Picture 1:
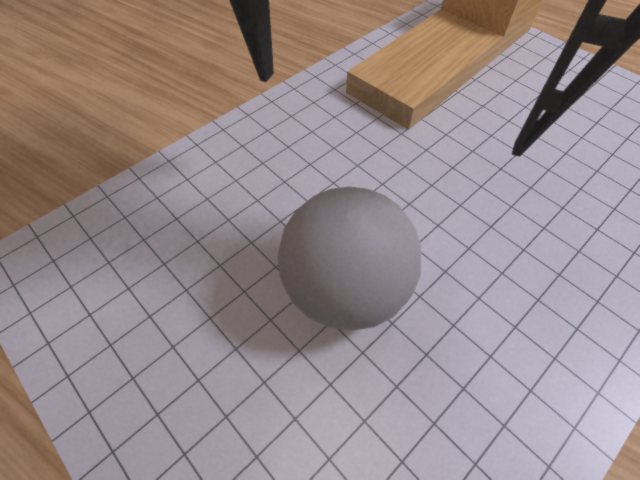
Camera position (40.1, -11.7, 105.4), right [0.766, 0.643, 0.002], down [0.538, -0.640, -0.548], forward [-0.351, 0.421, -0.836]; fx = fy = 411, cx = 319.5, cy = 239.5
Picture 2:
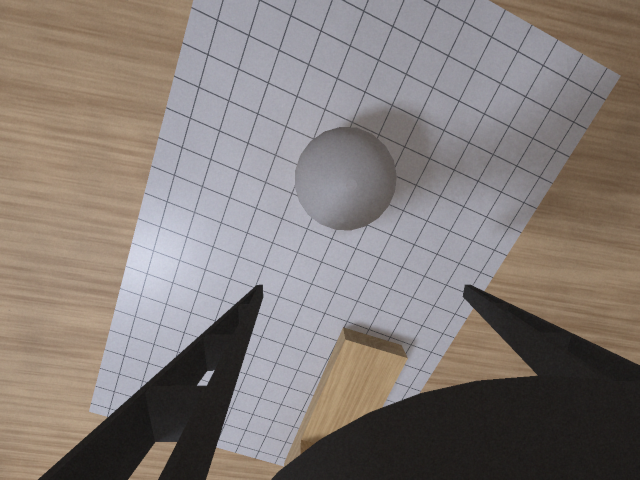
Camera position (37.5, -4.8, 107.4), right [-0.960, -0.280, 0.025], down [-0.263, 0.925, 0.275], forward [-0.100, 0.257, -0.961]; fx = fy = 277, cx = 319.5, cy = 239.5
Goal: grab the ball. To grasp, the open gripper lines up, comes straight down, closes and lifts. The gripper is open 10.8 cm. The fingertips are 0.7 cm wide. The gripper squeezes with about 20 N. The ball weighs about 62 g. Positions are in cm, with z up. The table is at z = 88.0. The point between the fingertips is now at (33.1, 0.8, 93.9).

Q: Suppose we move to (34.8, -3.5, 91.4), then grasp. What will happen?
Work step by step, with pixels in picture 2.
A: Open fingertips: (257, 196) and (444, 197)
Their height above the table: 3.4 cm
Way in: clear.
The fingers overlap it by 2.4 cm from their tips.
Width at the pads: 5.5 cm
Once gripped, the pads press on it about 20° from head-on.
Weight: about 62 g
Center of mass: (344, 180), 0.9 cm horizontally from the middle of where it's gripped
The pads can hold that.
Answer: It's held firmly, and lifts cleanly.

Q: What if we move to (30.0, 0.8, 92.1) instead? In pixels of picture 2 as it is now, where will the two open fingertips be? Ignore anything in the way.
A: (317, 289) and (493, 289)

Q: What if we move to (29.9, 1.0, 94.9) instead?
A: (320, 317) and (528, 316)

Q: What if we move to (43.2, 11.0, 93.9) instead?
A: (55, 400) and (240, 398)

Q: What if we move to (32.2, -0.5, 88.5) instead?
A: (292, 243) and (443, 244)

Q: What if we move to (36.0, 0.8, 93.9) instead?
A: (208, 277) and (413, 277)

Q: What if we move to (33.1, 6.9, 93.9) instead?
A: (239, 382) and (421, 380)

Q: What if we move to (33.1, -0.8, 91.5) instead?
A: (276, 249) and (454, 249)

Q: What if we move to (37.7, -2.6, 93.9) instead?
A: (185, 204) and (407, 206)
